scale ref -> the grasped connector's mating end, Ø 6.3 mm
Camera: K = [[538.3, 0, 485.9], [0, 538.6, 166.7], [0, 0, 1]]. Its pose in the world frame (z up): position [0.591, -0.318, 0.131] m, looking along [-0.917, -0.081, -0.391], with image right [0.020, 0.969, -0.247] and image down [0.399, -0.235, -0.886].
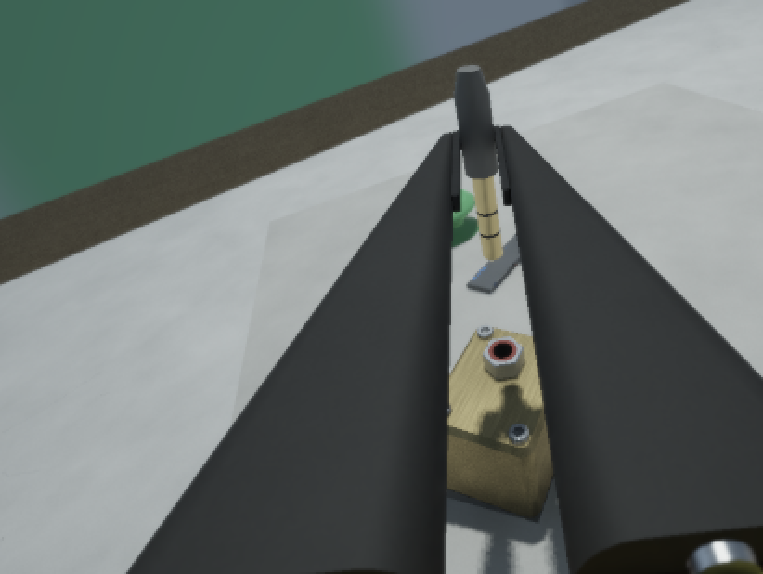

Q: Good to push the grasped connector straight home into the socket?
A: Not yet. Shift the grasped connector 1.0 mm left. Then guide it straight in.
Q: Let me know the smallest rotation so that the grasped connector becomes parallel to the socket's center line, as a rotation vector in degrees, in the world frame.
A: [0, 0, 0]
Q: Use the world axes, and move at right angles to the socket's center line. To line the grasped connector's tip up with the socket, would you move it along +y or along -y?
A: -y
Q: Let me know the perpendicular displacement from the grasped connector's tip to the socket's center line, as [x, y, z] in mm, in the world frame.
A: [0.0, -1.0, 0.1]
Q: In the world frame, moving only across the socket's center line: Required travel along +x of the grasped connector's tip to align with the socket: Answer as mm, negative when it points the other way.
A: 0.0
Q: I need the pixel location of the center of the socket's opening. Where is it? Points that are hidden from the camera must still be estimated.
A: (502, 350)
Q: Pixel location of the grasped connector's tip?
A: (493, 256)
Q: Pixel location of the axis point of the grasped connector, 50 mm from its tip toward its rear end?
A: (473, 105)
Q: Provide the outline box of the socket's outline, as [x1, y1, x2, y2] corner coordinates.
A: [492, 342, 512, 358]
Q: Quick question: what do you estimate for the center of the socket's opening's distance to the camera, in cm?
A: 19.6 cm
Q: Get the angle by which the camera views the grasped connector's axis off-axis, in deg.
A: 53.5°
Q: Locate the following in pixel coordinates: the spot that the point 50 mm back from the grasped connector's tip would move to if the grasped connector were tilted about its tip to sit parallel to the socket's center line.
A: (473, 105)
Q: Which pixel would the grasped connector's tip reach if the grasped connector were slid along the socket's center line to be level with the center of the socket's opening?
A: (505, 350)
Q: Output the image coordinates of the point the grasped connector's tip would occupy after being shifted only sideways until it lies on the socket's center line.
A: (489, 256)
